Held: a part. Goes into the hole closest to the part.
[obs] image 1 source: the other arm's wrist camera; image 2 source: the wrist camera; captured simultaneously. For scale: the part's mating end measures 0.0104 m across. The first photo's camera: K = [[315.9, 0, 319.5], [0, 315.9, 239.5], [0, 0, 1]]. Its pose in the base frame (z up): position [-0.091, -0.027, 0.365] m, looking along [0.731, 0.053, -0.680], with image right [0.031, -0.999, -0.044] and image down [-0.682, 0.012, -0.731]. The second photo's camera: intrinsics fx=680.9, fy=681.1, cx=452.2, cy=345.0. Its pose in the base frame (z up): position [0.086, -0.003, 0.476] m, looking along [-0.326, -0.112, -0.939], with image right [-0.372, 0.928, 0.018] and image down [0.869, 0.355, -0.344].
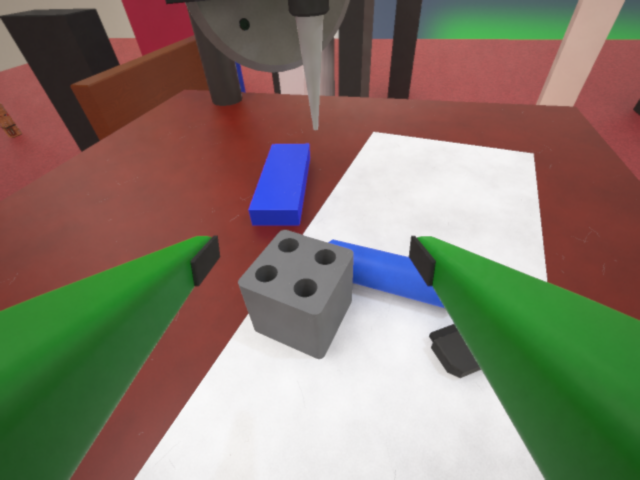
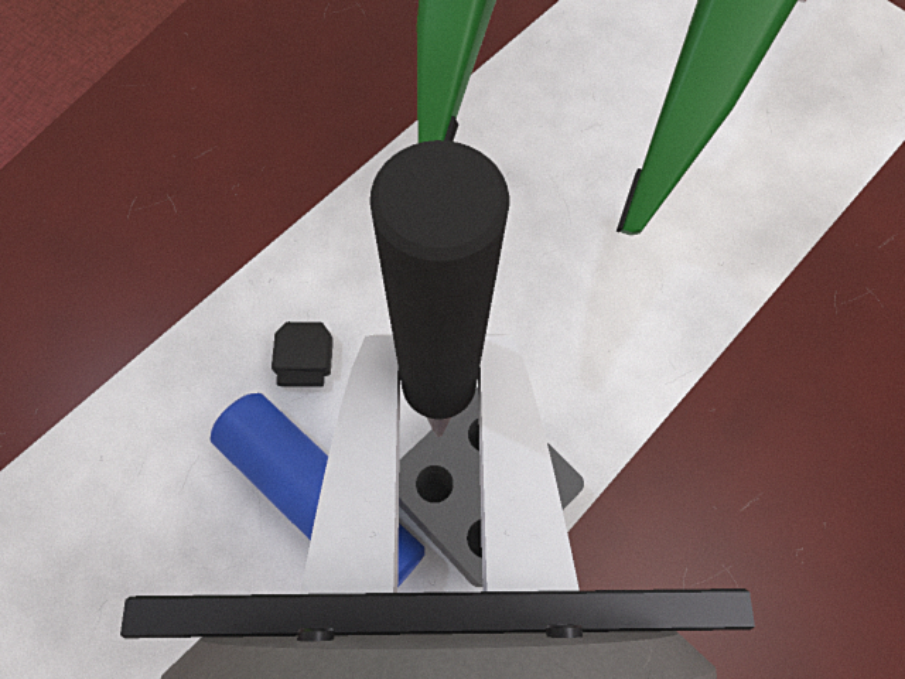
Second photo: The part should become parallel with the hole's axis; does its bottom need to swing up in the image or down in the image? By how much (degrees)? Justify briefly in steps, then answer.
Bottom at (438, 433)
50 mm back along its center line: (439, 373)
If it were straight, that would be at (438, 374)
The difference has a component of 0.0 px up in the image
At about 5.06 px/mm, that's 0.0 / 5.06 = 0.0 mm
Its rear end leans asin(0.0 / 50) = 0° that way
Final answer: 0 degrees
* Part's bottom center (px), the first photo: (315, 129)
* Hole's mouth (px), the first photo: (325, 256)
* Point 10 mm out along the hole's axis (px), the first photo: (324, 245)
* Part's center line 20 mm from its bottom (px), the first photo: (313, 82)
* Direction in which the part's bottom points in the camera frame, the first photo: [0.05, 0.73, 0.68]
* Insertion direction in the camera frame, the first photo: [0.04, 0.73, 0.68]
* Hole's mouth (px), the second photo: (434, 483)
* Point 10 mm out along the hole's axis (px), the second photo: (434, 479)
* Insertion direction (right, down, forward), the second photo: [-0.02, 0.34, 0.94]
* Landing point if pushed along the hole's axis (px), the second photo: (439, 483)
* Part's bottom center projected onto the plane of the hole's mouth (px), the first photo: (322, 257)
